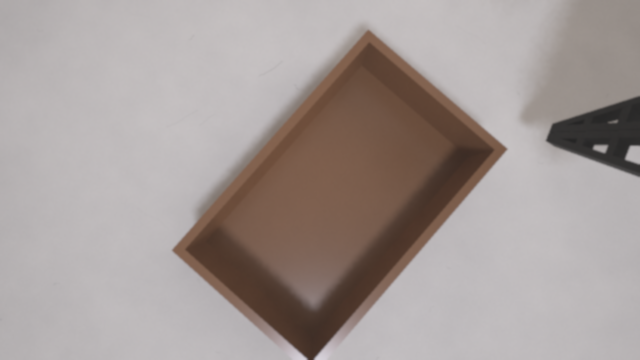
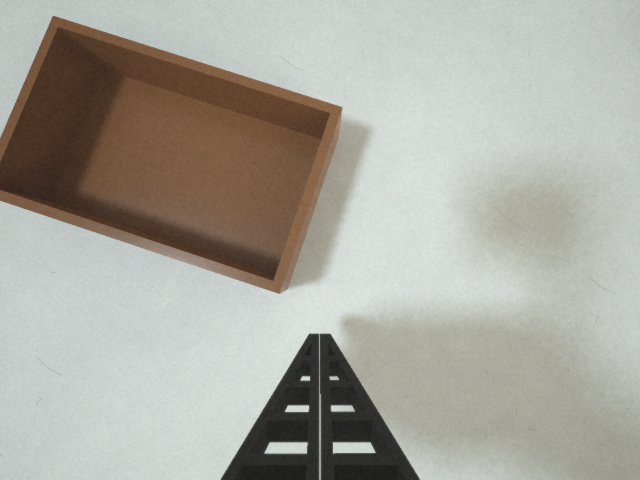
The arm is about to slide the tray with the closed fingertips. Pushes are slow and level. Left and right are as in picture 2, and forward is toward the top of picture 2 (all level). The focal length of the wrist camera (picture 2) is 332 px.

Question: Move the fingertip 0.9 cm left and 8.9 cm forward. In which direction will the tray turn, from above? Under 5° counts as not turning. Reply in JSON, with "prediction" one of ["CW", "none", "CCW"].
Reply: {"prediction": "CCW"}

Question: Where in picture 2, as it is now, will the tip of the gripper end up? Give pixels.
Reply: (297, 125)
